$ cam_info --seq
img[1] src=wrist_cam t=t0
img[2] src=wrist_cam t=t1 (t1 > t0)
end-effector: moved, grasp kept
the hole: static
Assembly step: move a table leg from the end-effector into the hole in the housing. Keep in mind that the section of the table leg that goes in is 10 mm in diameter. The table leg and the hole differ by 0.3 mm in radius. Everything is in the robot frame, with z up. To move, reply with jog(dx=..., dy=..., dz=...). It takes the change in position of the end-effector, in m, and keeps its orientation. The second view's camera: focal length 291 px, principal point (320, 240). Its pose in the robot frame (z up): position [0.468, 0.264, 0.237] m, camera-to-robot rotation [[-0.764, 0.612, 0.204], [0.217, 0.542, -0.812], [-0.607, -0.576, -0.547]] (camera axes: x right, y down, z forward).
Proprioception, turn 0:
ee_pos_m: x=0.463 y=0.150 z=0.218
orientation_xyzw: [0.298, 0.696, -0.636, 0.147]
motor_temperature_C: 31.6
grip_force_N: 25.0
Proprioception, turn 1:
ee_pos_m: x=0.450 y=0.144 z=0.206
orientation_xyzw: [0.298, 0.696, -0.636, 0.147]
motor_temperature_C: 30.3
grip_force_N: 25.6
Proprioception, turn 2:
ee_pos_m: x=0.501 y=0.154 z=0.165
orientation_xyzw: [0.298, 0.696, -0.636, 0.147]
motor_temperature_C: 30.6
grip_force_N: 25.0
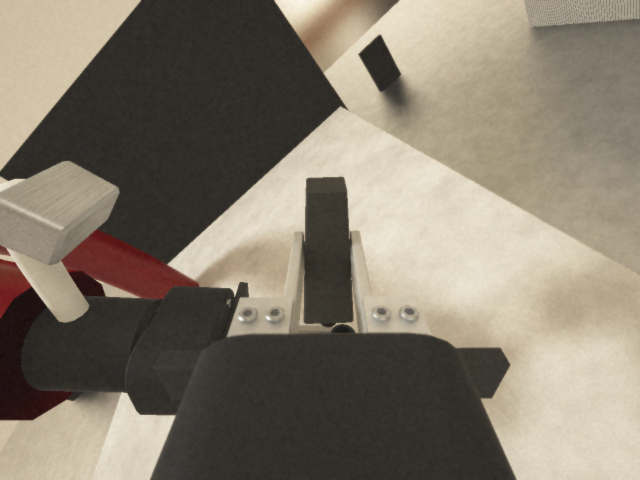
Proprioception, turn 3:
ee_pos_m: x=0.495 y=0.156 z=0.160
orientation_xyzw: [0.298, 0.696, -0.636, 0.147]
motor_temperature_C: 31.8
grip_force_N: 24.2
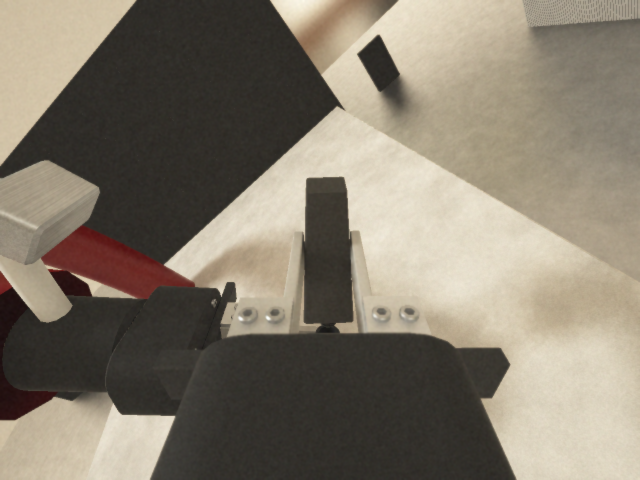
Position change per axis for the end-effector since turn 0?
x=0.032 y=0.006 z=-0.058
